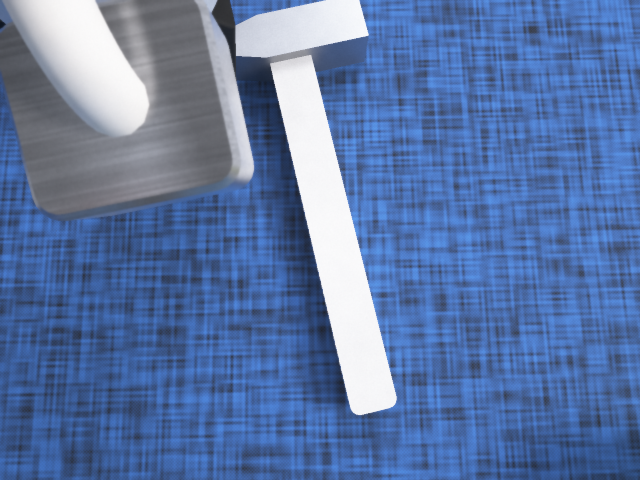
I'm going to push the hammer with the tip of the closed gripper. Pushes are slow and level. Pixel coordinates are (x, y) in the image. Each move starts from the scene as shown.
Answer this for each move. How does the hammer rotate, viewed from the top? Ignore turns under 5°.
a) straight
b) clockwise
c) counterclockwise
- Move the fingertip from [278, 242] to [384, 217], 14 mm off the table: c
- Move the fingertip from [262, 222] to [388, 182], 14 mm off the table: c
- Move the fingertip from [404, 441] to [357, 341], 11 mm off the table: a
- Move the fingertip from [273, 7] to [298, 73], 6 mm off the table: a
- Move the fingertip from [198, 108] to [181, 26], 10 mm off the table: b
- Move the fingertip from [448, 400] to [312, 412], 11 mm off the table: b
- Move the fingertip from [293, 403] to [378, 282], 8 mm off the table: c
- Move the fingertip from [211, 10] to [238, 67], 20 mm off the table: c
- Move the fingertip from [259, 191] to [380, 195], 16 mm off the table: c
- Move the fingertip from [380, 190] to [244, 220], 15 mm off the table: b
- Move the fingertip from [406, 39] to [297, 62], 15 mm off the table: a
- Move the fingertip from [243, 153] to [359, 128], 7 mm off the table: c
